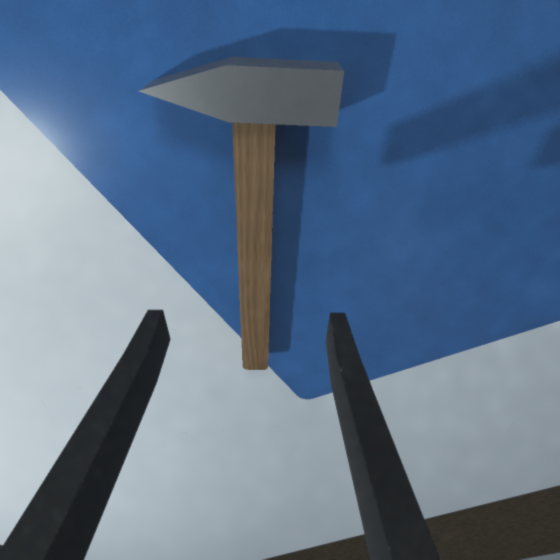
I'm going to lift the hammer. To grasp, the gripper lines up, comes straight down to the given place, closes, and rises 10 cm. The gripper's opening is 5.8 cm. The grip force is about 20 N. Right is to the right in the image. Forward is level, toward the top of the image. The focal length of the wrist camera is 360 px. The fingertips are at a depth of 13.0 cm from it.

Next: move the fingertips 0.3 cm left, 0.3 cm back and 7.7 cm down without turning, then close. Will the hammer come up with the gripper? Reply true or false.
true

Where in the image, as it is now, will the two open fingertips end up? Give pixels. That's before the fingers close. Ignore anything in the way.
(198, 223) and (307, 226)
